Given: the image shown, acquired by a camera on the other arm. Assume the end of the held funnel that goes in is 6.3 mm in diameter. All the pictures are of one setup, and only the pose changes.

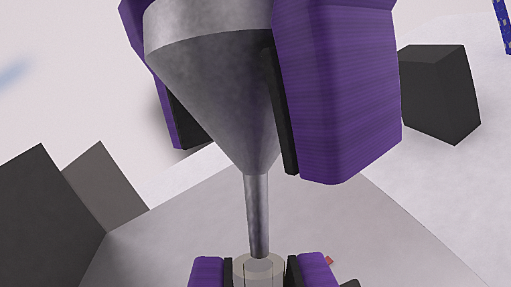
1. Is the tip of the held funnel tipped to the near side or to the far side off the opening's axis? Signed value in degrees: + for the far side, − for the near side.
0

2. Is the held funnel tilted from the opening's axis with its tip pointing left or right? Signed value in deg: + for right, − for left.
0
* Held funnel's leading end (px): (259, 254)
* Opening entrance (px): (257, 264)

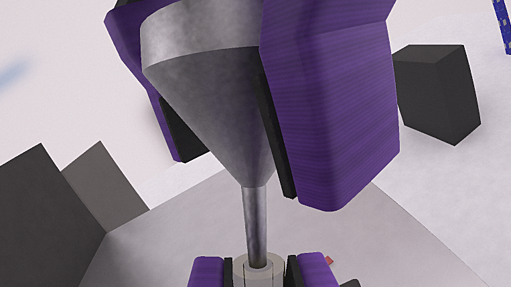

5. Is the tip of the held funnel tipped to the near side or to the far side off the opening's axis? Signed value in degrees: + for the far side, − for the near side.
0

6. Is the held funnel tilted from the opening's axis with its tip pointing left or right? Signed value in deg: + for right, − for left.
0
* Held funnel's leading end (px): (257, 264)
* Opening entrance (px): (257, 264)

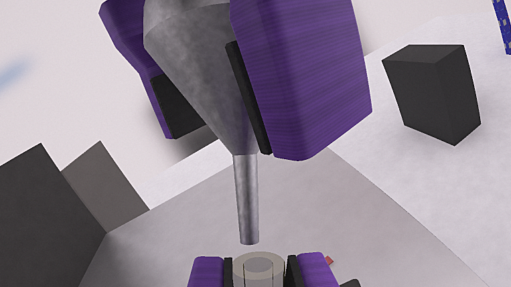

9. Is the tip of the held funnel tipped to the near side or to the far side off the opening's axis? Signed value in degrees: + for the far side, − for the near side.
-7

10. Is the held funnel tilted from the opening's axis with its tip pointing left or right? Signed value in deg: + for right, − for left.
0
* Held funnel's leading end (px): (249, 241)
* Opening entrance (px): (257, 264)

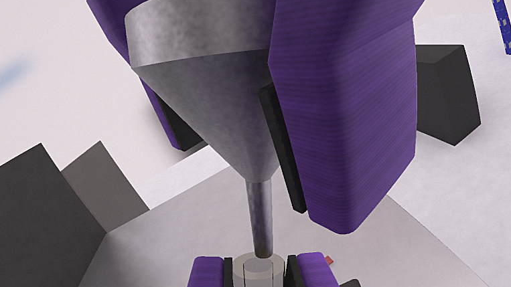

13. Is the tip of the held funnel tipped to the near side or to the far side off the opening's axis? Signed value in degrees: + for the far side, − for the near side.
10

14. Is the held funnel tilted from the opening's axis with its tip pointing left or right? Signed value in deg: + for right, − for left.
1
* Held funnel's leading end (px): (263, 252)
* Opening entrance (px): (257, 264)

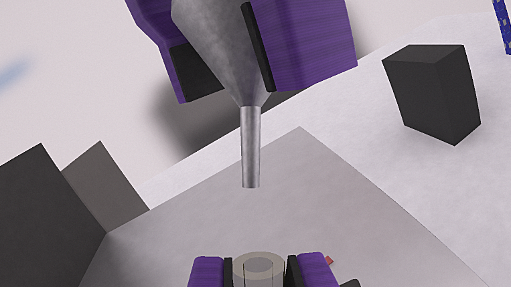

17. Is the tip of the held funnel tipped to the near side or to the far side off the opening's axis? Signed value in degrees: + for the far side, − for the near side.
-9

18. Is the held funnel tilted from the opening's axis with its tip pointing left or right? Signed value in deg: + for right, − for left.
-4
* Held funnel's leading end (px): (250, 187)
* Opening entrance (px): (257, 264)

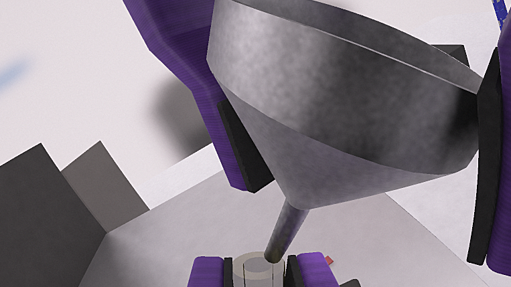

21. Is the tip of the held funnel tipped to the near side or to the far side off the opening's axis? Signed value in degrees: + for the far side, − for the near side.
27

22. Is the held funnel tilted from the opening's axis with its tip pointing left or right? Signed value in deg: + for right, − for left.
-16
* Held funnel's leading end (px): (272, 255)
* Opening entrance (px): (257, 264)

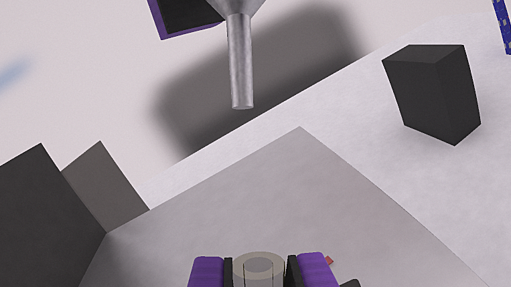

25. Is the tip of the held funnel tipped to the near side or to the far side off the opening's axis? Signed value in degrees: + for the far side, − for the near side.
-10

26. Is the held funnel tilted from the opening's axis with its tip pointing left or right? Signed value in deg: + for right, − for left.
-2
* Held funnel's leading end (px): (242, 107)
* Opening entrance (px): (257, 264)

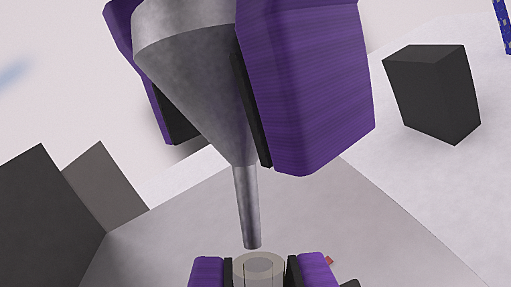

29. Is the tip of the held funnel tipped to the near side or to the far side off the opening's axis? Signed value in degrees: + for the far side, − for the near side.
-1

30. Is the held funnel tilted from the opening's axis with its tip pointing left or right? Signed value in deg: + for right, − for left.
2
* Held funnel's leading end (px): (252, 245)
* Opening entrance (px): (257, 264)
